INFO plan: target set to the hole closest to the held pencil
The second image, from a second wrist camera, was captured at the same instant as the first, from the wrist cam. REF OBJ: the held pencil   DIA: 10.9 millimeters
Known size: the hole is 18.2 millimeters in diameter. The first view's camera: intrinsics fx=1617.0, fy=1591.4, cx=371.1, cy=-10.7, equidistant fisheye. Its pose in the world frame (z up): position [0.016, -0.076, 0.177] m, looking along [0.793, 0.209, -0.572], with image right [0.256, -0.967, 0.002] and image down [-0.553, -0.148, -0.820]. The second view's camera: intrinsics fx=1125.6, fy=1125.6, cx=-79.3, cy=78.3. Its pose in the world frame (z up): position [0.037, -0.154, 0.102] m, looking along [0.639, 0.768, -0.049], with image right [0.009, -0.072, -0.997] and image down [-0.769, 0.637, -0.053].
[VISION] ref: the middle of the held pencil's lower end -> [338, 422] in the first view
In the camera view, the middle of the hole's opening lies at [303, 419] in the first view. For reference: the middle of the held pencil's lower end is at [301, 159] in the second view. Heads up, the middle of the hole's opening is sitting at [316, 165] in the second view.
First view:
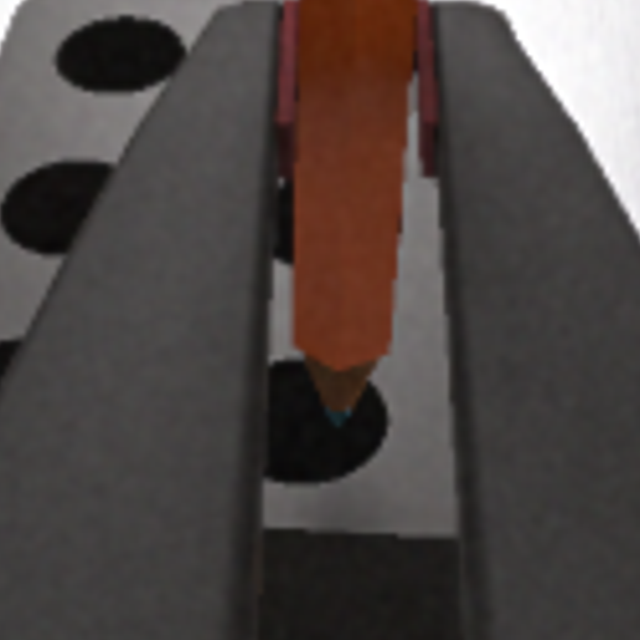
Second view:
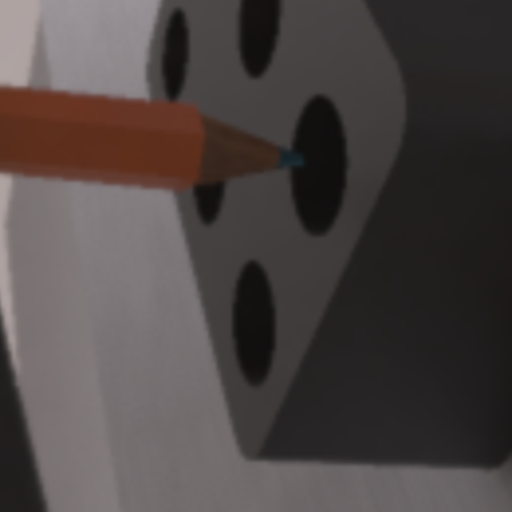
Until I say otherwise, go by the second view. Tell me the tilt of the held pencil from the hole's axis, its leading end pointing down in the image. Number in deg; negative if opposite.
+3

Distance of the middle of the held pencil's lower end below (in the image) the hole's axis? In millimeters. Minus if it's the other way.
-0.6

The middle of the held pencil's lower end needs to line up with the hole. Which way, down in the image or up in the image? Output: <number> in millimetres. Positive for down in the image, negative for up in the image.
+0.6

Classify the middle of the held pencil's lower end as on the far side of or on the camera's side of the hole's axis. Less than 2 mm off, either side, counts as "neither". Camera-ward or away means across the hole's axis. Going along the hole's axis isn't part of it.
camera's side
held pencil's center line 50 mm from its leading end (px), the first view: [358, 30]
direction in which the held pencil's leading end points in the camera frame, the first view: [-0.05, 0.83, 0.55]
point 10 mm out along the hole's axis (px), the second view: [239, 161]
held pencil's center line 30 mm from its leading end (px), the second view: [59, 135]
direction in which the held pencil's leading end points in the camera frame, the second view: [0.99, 0.10, 0.06]
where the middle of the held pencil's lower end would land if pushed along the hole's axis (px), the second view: [334, 161]
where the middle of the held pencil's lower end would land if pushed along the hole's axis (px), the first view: [338, 446]
